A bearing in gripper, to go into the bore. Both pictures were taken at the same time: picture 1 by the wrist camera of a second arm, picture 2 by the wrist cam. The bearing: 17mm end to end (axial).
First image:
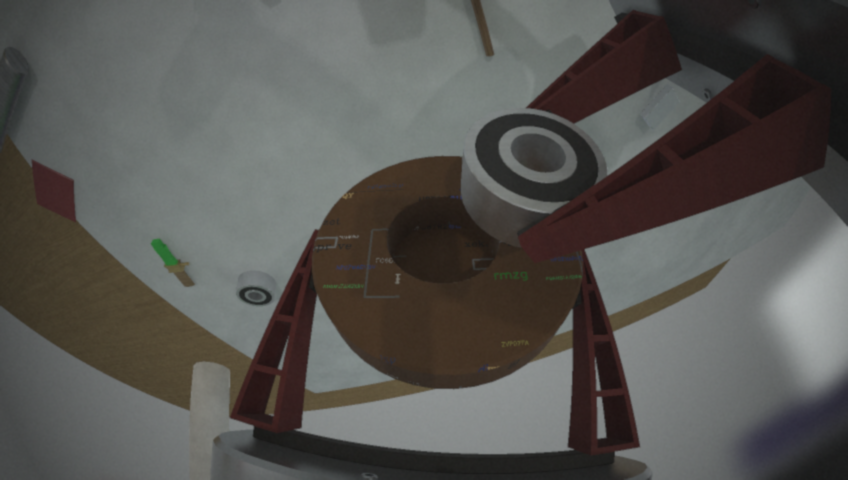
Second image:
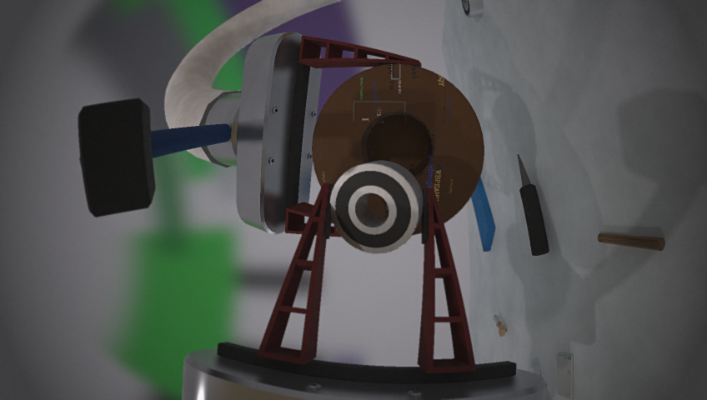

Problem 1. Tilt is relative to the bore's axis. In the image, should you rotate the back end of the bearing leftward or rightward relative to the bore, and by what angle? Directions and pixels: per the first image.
Leftward, 2°
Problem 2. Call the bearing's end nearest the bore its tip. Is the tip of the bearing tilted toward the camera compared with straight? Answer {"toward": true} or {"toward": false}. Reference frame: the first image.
{"toward": false}
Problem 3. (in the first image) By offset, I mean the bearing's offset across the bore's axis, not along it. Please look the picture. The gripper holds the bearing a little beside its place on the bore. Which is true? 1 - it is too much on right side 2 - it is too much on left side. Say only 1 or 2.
1
